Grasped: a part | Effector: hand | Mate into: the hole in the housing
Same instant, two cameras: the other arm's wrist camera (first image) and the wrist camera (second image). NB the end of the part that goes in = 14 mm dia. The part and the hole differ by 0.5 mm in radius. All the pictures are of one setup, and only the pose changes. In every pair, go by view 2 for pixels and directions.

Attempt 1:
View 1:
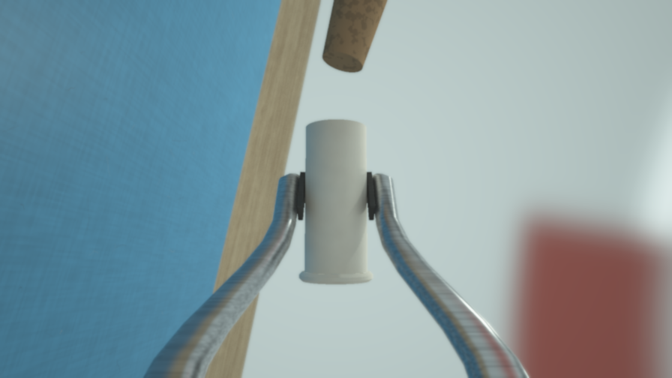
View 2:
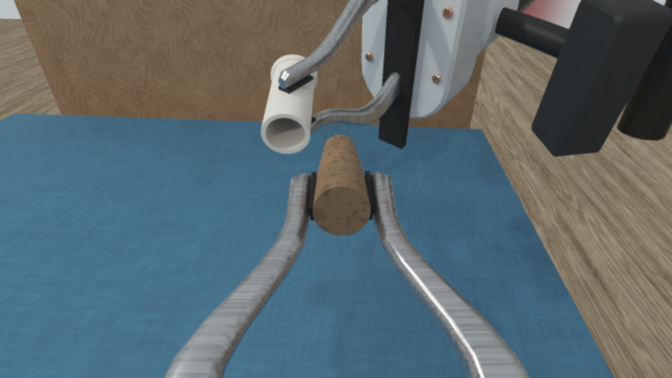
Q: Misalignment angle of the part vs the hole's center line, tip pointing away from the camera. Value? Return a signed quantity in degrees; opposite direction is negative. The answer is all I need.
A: +15
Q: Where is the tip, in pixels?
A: [339, 149]

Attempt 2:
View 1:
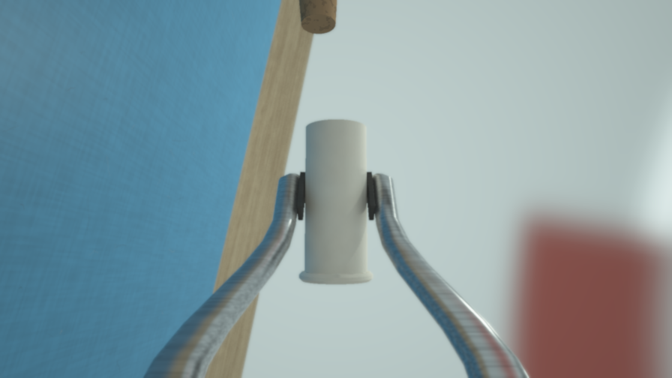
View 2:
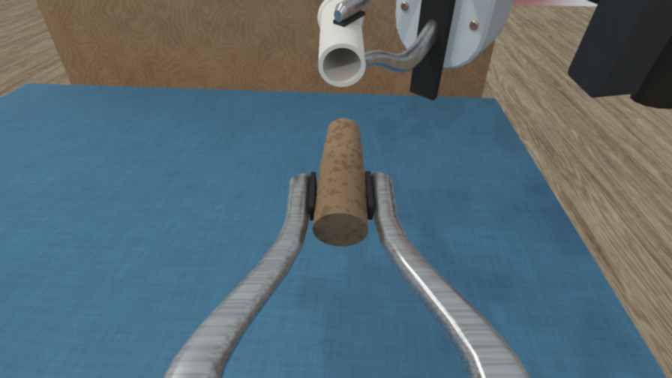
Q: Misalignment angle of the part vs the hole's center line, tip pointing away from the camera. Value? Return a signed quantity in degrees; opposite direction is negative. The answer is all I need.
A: -1
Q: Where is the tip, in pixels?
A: [343, 131]
